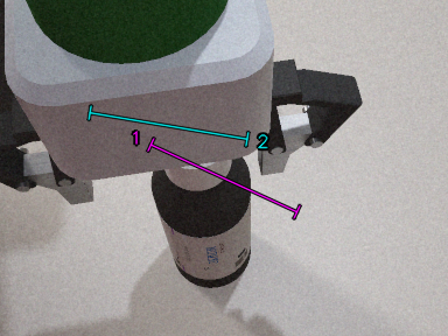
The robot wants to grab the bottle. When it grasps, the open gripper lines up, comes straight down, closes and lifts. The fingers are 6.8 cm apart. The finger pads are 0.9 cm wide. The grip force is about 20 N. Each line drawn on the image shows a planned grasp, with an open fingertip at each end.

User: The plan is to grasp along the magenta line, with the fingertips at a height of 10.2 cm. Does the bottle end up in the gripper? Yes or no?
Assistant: Yes
